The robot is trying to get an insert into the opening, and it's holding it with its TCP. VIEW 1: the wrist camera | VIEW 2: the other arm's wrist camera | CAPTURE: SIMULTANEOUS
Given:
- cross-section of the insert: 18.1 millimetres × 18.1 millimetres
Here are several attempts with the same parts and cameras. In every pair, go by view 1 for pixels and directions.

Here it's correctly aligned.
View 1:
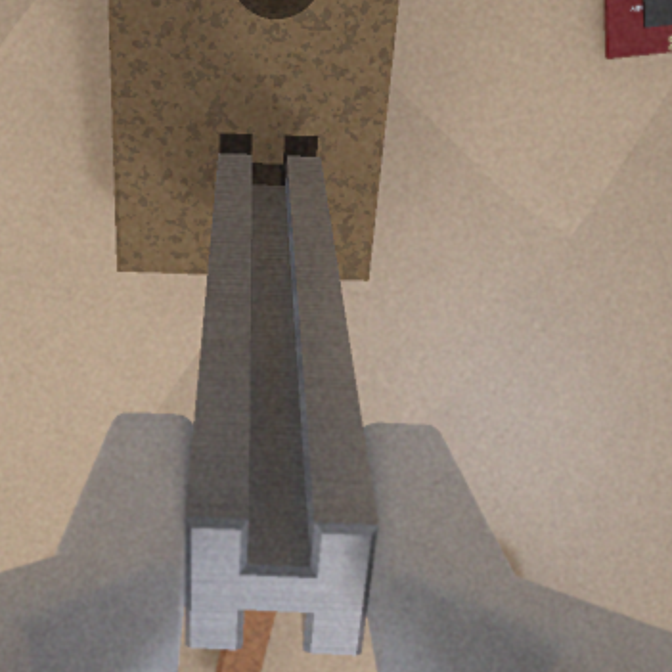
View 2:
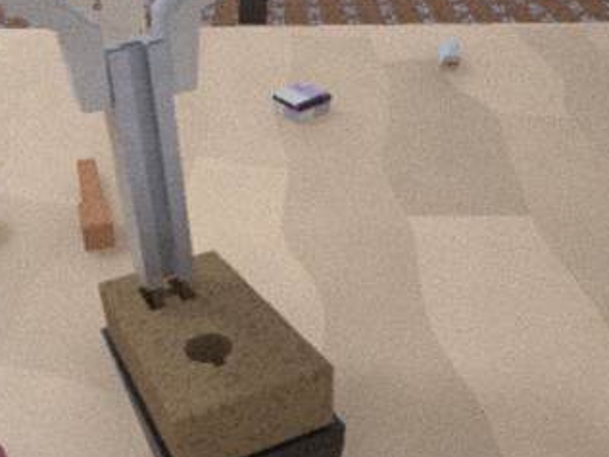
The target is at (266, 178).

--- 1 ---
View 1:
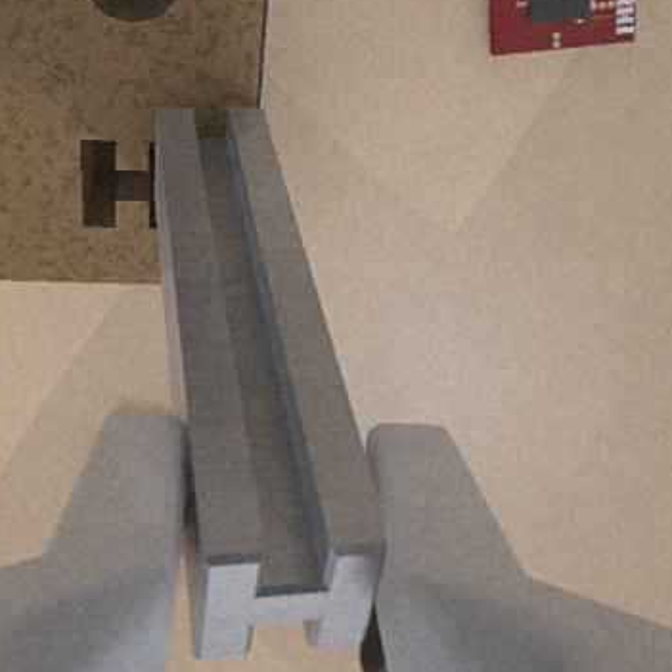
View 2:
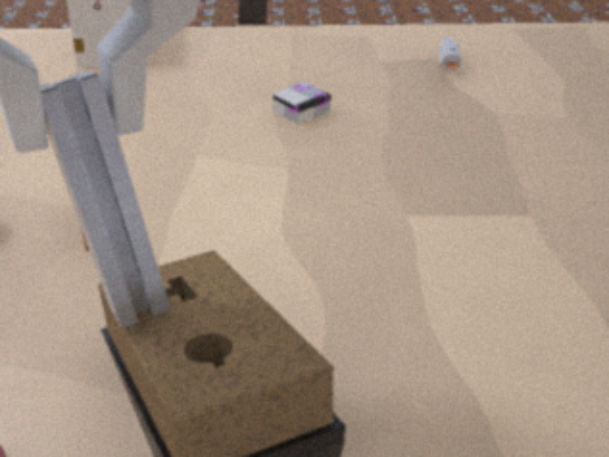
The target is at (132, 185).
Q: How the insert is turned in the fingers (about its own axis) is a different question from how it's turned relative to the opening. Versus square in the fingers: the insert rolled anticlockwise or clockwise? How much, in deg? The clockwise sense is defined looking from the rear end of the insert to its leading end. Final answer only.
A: 3° clockwise
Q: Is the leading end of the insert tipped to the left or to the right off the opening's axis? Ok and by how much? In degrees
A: 6° left

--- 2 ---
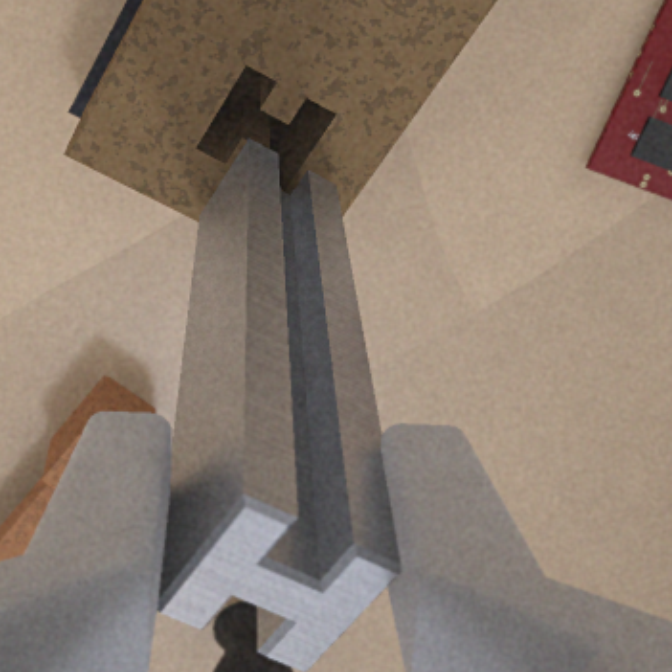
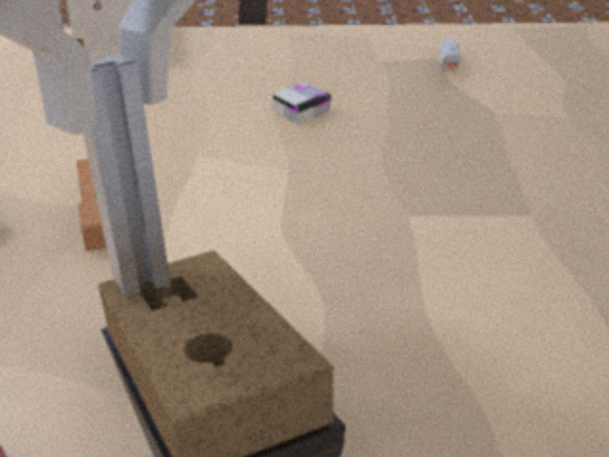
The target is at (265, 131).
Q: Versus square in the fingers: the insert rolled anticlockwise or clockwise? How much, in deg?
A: 28° clockwise
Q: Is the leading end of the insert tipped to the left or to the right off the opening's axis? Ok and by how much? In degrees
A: 0°

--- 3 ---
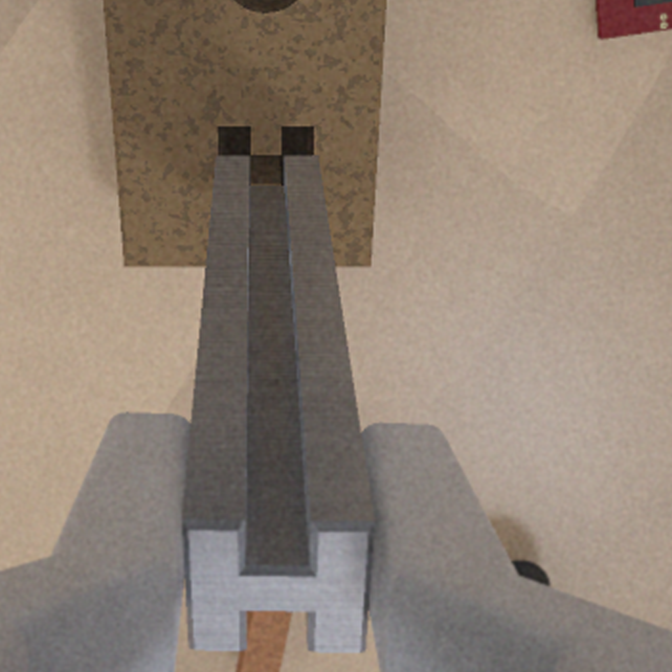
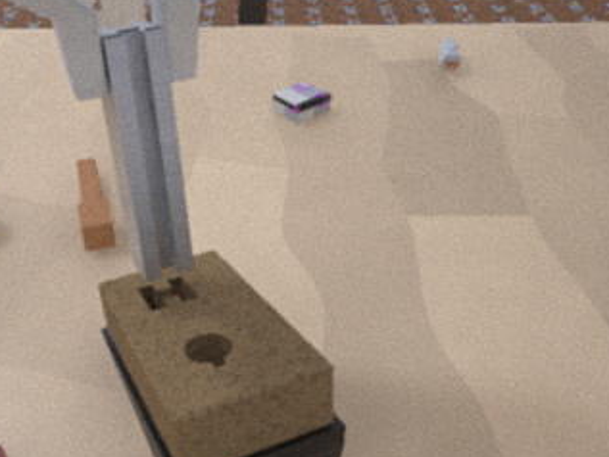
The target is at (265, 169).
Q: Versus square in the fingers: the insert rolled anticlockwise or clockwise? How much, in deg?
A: 2° anticlockwise
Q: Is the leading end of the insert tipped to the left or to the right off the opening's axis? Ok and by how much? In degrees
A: 0°

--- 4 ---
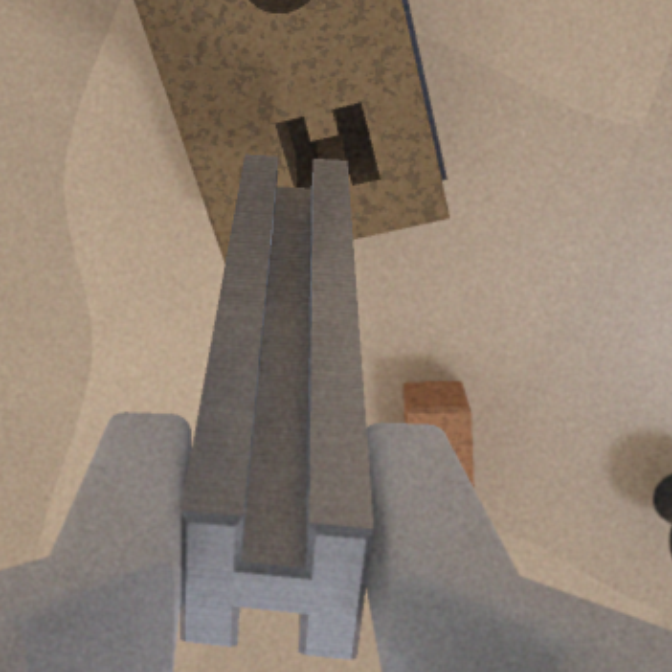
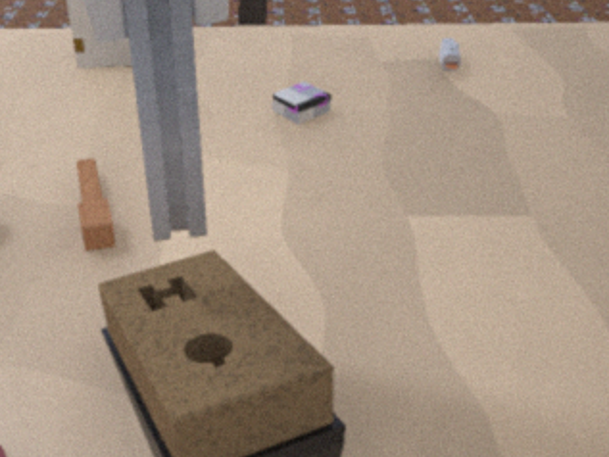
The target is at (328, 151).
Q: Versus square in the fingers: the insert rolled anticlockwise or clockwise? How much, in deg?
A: 0°
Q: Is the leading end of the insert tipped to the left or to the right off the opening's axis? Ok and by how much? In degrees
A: 2° right
